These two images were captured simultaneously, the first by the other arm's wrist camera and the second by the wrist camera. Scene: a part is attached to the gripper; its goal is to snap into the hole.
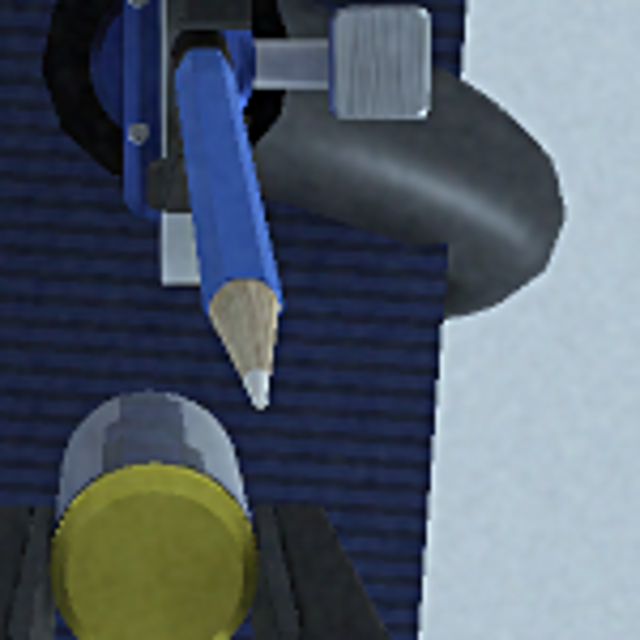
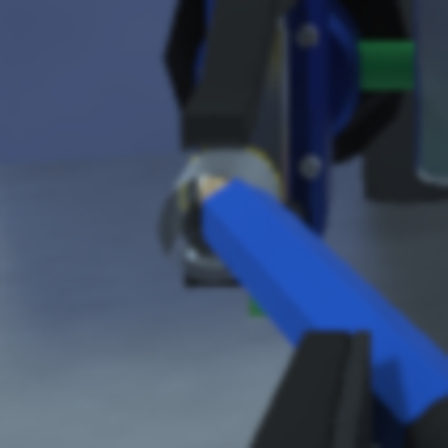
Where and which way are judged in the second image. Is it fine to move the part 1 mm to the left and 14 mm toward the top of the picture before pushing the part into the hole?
Not yet. That move goes the wrong way. Swing the part's tail end 19 deg to the left, pivoting on its leading end. Move the part 1 mm to the left and 14 mm toward the bottom of the picture. Then slide it straight in.
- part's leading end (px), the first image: [260, 406]
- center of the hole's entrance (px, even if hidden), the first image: [149, 476]
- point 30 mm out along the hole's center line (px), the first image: [146, 400]
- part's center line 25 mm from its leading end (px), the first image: [242, 301]
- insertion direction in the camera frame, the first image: [0.02, 0.15, -0.99]
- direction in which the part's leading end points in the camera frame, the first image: [0.04, 0.46, -0.89]
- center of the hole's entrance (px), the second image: [214, 228]
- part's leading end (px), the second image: [202, 178]
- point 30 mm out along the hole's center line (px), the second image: [191, 280]
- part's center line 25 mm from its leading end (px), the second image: [240, 219]
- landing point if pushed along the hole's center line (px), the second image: [219, 148]
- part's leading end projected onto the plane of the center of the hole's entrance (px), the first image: [279, 465]
